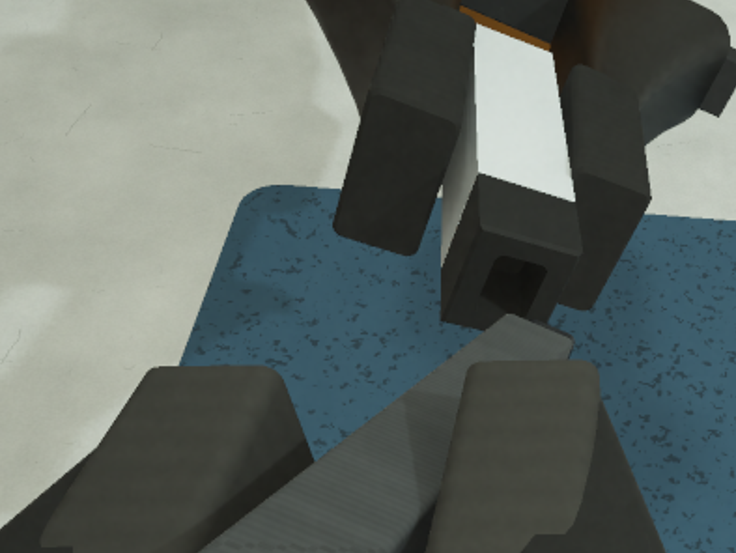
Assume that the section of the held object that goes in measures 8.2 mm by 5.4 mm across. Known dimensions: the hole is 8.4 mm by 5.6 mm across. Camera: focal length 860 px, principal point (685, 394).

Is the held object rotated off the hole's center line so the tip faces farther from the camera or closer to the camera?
Farther
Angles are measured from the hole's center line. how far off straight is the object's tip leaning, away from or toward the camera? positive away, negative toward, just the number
+30°
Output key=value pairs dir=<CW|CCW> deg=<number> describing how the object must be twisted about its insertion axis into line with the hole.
dir=CW deg=4
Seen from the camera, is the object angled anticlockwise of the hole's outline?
Yes
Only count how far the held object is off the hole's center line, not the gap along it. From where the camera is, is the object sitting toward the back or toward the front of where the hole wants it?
back
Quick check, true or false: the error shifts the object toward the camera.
False
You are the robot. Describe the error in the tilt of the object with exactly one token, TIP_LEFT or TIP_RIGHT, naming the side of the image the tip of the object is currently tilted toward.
TIP_RIGHT
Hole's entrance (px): (510, 290)
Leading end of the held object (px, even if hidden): (541, 360)
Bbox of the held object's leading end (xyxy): [507, 317, 576, 402]
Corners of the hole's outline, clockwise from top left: (497, 253), (549, 267), (522, 323), (472, 311)
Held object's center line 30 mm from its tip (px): (431, 479)
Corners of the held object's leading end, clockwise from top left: (530, 317), (576, 337), (551, 402), (507, 383)
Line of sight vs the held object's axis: 23°
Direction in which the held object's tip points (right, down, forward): [0.11, -0.32, 0.94]
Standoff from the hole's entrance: 7.1 mm
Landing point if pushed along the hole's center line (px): (537, 315)
